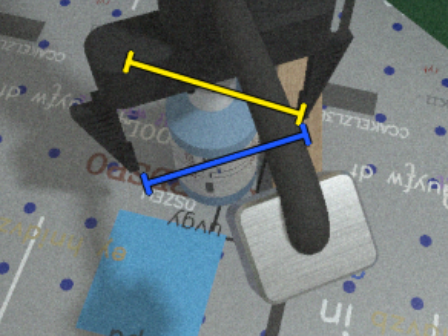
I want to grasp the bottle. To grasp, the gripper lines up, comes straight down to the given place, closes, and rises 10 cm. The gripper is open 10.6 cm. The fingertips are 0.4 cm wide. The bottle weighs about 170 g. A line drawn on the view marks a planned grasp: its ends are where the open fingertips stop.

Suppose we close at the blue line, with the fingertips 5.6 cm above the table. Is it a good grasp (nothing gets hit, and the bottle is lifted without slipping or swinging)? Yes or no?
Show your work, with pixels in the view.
Open fingertips: (146, 184) and (305, 134)
Way in: clear.
The fingers overlap it by 3.4 cm from their tips.
They meet a corner or a slope.
That's too steep for friction to hold.
Answer: No
